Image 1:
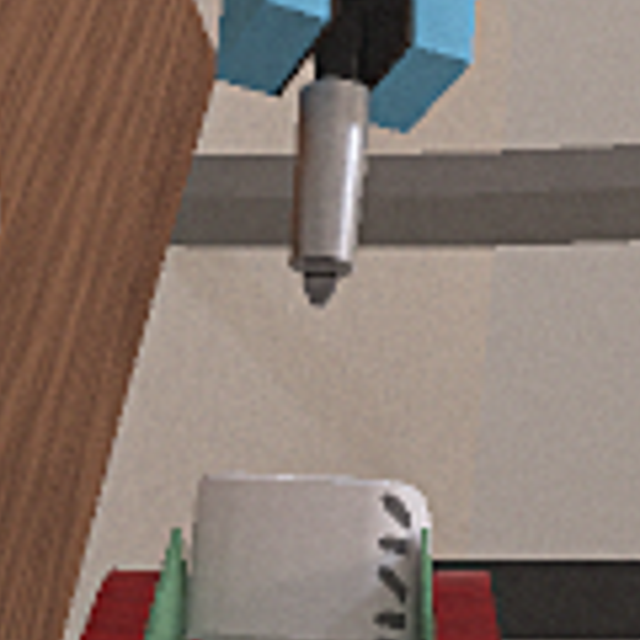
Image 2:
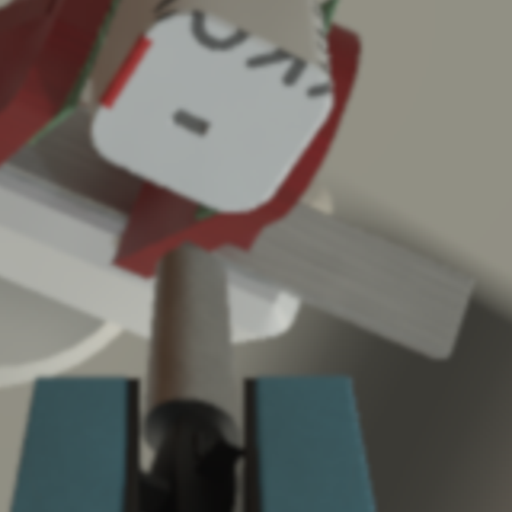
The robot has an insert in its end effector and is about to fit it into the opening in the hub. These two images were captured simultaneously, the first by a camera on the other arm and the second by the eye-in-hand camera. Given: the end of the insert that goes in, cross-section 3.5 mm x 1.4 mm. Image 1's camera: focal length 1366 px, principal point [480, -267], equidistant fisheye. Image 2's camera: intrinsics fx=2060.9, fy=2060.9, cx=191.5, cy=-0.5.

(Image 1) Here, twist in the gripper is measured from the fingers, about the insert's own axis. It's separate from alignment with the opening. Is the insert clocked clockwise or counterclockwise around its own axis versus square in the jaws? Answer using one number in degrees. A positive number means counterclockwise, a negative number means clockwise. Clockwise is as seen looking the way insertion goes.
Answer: -29
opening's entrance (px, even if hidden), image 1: [302, 498]
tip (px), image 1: [318, 304]
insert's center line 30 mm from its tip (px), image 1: [337, 71]
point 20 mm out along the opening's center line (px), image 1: [316, 318]
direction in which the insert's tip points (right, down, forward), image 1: [-0.01, 0.67, -0.74]
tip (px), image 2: [191, 245]
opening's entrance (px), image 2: [190, 122]
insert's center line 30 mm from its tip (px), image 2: [191, 461]
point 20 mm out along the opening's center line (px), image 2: [191, 235]
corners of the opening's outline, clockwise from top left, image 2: [178, 108], [211, 123], [202, 137], [169, 121]
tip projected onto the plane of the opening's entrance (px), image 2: [190, 123]
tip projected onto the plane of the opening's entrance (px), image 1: [302, 498]
